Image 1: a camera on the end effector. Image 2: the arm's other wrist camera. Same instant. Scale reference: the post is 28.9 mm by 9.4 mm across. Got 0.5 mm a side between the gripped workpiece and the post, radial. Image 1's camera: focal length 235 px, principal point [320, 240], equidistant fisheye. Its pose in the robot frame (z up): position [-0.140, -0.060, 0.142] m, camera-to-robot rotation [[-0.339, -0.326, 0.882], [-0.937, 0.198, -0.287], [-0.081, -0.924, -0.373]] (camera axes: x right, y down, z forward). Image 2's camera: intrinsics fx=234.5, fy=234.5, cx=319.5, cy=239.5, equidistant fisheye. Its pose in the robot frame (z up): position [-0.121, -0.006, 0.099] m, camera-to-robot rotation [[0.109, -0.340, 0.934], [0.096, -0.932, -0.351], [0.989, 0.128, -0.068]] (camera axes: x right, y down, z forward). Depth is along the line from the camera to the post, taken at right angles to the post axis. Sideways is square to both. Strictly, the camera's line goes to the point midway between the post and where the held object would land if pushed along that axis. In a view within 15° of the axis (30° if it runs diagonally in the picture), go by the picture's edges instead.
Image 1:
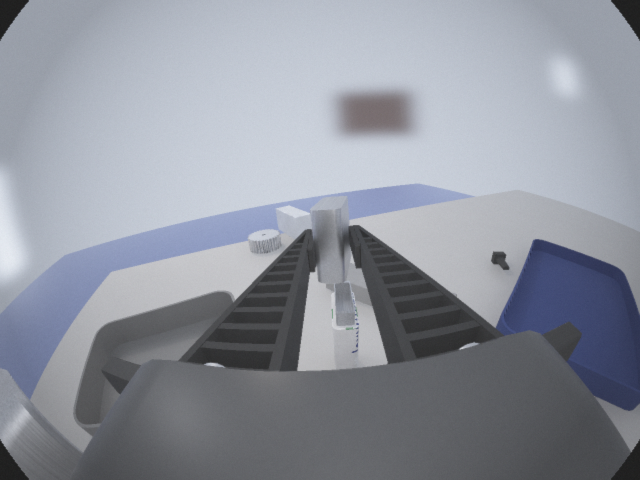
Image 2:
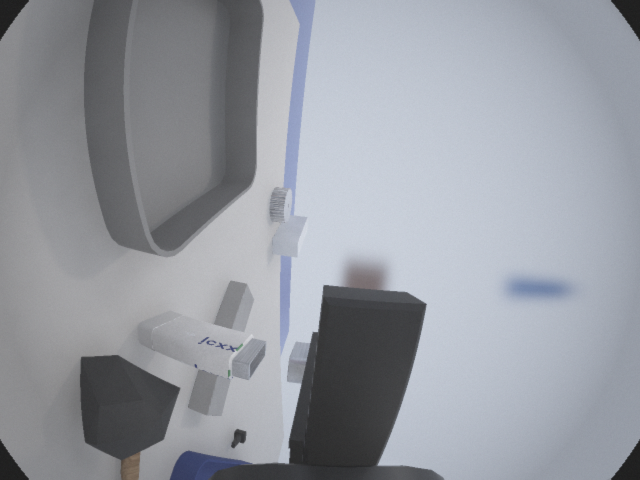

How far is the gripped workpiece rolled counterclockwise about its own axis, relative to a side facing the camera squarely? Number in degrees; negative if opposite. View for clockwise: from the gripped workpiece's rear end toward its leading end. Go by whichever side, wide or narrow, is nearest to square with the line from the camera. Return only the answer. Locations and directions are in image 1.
-10
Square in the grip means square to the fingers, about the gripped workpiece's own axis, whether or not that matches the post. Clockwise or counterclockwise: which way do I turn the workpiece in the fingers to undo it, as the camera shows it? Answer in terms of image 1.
counterclockwise
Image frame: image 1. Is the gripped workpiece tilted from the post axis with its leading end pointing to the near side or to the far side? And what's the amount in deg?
Near side, 3 degrees
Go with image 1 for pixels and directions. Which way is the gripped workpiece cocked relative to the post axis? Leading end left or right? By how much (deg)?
Right, 1 degree
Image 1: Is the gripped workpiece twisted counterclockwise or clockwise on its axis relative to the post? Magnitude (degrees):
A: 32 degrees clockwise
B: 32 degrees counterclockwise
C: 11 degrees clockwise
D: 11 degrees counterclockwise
C
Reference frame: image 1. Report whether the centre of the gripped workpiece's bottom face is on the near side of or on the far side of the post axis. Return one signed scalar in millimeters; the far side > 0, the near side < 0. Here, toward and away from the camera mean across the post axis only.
1.2
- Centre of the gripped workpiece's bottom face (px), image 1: [336, 267]
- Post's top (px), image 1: [343, 295]
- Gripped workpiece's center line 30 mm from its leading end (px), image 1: [331, 207]
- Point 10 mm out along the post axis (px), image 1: [343, 279]
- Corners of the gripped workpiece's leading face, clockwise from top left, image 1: [329, 254], [351, 254], [345, 283], [316, 283]
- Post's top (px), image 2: [258, 359]
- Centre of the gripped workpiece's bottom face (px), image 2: [291, 359]
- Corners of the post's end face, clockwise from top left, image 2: [266, 340], [265, 354], [248, 381], [248, 364]
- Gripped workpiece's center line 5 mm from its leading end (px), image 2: [301, 361]
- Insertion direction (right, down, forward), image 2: [-0.99, -0.13, 0.07]
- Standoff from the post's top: 16.5 mm
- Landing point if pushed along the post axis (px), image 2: [259, 353]
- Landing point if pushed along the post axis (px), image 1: [337, 294]
